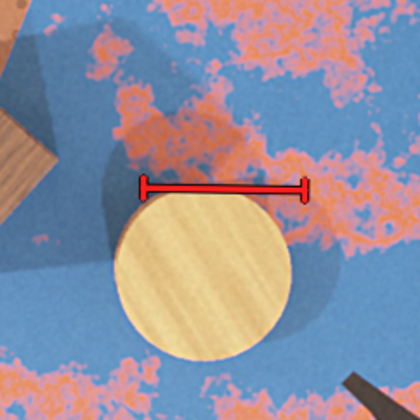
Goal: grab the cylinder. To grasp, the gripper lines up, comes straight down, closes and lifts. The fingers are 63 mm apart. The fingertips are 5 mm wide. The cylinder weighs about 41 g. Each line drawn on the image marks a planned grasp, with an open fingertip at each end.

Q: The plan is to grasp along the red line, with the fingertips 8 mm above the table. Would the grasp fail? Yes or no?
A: Yes
